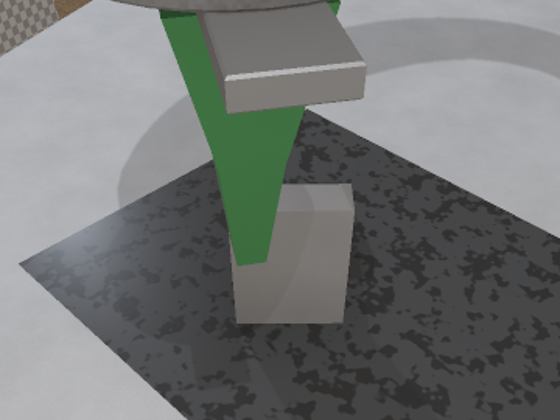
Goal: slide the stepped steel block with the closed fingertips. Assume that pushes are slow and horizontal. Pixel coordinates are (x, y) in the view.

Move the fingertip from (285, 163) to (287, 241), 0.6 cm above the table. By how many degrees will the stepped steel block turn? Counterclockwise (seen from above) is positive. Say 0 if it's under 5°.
0
